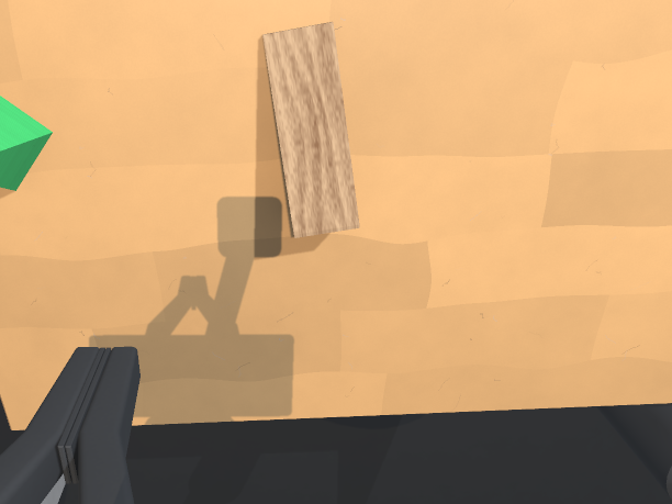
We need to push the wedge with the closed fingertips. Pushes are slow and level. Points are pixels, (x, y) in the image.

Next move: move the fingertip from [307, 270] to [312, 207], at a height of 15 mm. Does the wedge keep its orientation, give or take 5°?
Yes
